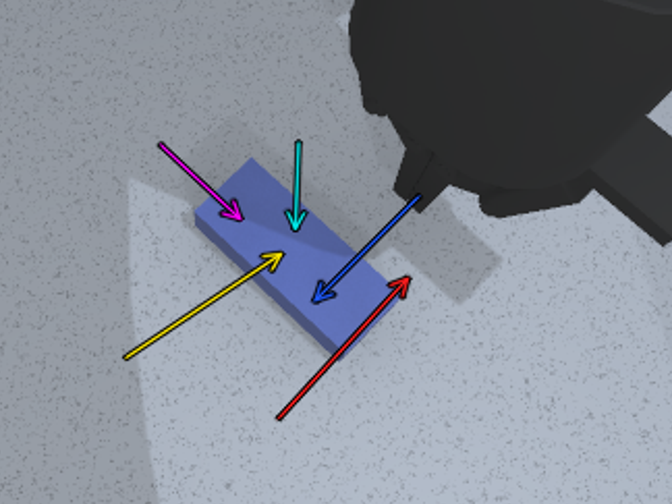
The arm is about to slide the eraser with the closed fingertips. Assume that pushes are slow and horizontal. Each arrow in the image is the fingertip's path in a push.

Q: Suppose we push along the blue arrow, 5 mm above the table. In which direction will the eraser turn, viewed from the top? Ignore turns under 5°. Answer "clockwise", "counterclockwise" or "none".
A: clockwise
